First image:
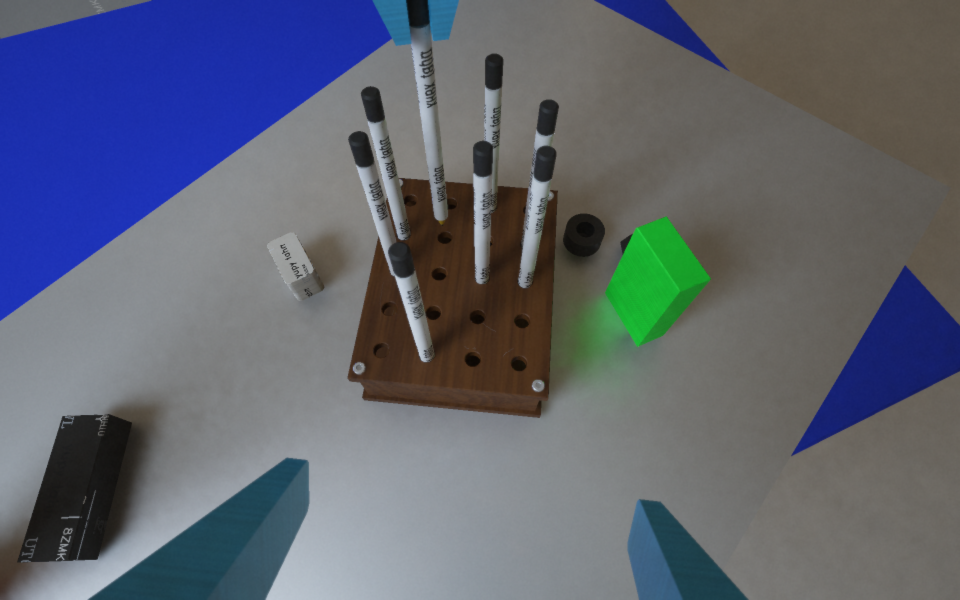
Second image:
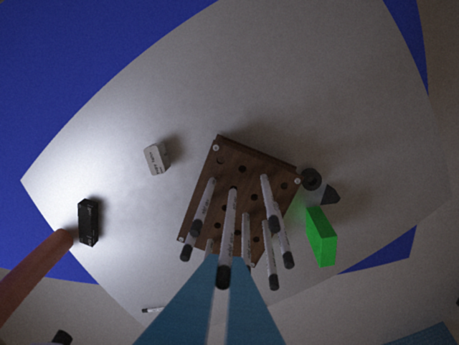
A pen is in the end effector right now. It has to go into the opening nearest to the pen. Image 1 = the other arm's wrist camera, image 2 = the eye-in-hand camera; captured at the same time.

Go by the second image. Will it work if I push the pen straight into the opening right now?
Not yet. Shift the pen 3.7 mm farther from the camera. Then slide it straight in.
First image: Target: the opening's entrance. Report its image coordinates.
(445, 237)
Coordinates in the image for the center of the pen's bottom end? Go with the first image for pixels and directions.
(442, 225)
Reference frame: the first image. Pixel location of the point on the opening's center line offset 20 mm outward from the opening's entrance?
(442, 217)
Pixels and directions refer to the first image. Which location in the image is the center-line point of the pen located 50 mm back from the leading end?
(435, 167)
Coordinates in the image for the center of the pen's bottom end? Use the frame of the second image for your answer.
(233, 188)
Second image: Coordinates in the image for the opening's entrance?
(233, 189)
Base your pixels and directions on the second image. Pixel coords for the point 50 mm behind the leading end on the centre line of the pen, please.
(231, 209)
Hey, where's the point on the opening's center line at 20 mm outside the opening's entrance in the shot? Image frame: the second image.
(232, 196)
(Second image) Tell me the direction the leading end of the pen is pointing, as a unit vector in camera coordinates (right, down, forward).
[0.06, -0.31, 0.95]
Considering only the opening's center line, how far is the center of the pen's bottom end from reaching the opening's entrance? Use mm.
6.8 mm
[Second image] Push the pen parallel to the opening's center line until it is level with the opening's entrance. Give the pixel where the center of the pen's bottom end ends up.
(233, 185)
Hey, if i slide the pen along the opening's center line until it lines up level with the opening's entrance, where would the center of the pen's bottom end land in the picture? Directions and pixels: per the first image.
(443, 232)
